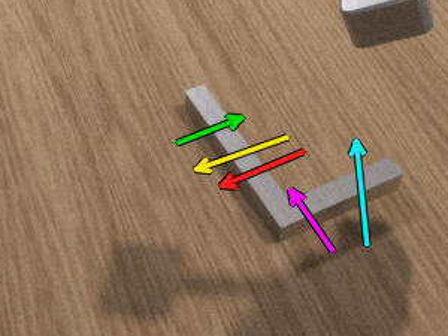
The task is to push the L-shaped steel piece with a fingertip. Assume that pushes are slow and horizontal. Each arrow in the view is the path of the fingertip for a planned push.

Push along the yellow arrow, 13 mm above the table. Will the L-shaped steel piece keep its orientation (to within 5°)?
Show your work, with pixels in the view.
The push goes from (287, 137) to (196, 169).
In the view, it goes mostly left.
The center of mass is at (277, 171).
The push's line passes above the center of mass.
Pushing left, above the center of mass, turns it counterclockwise.
Answer: No
